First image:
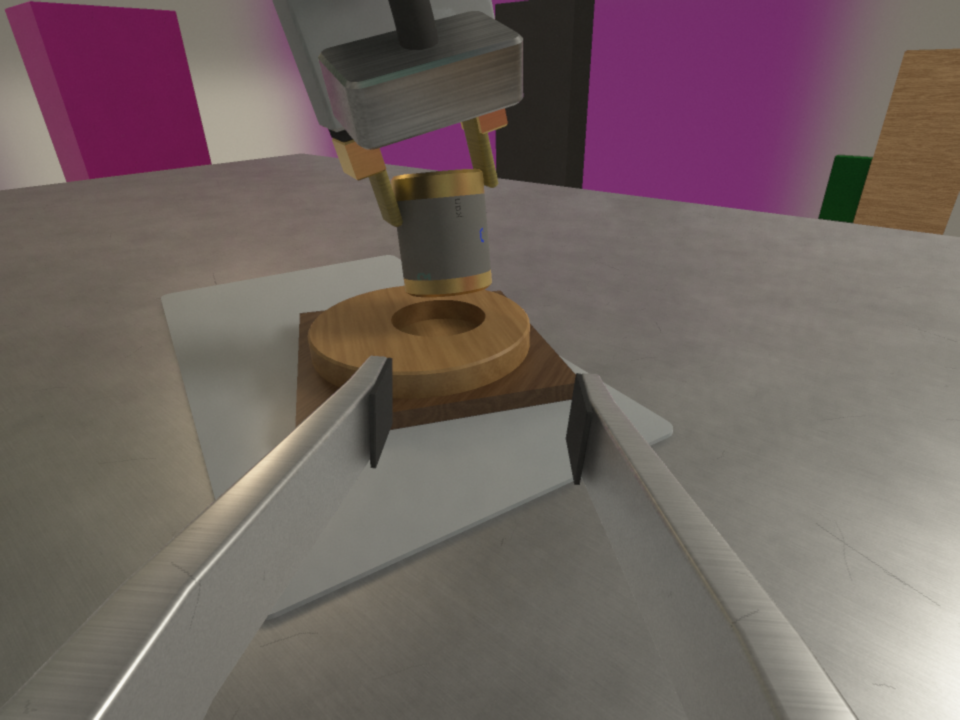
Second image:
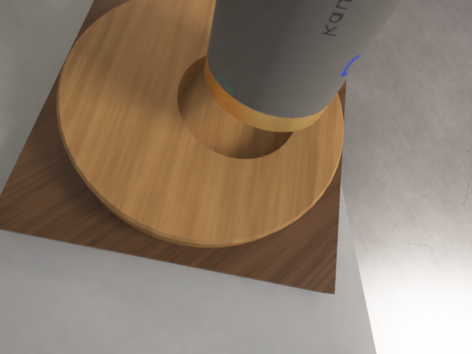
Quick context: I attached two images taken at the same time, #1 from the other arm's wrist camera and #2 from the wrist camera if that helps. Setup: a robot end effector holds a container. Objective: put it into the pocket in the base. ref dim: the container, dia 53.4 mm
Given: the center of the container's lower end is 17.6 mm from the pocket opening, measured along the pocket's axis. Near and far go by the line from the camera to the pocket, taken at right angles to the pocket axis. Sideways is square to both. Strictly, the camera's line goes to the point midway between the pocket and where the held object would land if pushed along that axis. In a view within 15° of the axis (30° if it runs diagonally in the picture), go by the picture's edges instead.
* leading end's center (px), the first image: (449, 289)
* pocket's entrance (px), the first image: (438, 316)
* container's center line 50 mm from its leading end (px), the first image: (439, 204)
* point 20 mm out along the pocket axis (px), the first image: (436, 286)
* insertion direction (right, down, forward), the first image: [0.01, 0.88, 0.47]
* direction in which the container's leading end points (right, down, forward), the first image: [0.09, 0.95, 0.30]
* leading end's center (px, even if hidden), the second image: (265, 84)
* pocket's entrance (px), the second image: (239, 101)
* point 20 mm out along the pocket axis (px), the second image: (250, 75)
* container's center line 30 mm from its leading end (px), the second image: (292, 19)
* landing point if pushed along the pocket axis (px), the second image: (254, 106)
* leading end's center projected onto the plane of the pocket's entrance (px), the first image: (450, 315)
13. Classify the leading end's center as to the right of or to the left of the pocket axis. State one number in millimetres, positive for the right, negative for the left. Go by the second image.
7.4
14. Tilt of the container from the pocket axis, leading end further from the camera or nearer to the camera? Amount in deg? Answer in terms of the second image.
nearer, 11 degrees
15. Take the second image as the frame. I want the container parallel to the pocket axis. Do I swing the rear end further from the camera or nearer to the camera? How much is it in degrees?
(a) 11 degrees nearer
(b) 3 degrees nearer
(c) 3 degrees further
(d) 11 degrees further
a
